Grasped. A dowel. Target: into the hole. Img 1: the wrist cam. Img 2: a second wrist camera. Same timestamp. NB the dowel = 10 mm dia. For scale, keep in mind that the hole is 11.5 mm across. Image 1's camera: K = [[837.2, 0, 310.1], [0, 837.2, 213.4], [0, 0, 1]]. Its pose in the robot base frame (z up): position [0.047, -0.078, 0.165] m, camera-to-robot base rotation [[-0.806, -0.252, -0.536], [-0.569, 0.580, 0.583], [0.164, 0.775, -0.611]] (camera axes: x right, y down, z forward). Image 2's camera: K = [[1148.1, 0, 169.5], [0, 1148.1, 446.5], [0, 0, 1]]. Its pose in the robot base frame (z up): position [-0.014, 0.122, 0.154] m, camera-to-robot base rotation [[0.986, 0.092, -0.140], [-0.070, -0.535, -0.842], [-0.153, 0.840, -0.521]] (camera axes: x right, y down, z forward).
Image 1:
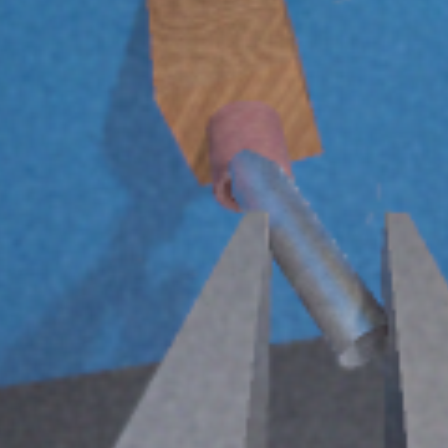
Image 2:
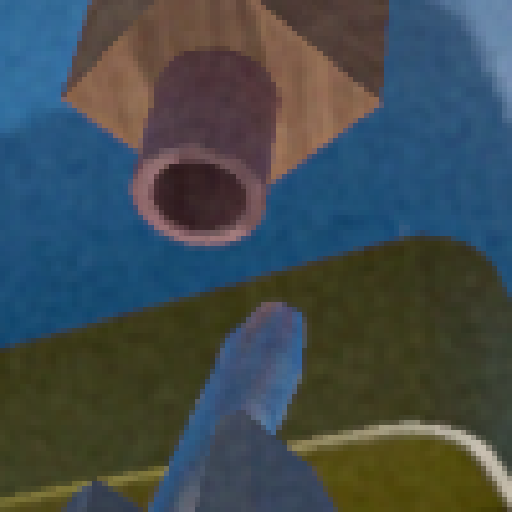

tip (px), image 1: [242, 160]
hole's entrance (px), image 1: [254, 189]
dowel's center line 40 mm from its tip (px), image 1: [358, 330]
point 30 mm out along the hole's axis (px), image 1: [274, 317]
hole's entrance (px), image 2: [197, 200]
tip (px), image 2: [282, 314]
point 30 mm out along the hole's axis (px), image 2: [157, 408]
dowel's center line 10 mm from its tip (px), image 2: [251, 383]
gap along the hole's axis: 7 mm
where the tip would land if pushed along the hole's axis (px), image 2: [288, 273]
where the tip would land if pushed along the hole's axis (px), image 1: [238, 134]

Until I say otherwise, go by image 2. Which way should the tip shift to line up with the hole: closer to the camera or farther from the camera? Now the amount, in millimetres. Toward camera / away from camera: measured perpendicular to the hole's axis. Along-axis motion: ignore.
closer, 11 mm

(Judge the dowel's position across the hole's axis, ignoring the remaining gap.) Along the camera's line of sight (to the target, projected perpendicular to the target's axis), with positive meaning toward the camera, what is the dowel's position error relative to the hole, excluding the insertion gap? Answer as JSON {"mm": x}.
{"mm": -11}

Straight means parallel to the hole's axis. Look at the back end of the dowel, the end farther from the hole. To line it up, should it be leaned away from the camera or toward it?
Toward it

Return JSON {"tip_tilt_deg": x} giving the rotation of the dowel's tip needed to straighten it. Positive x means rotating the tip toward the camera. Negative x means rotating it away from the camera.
{"tip_tilt_deg": -14}
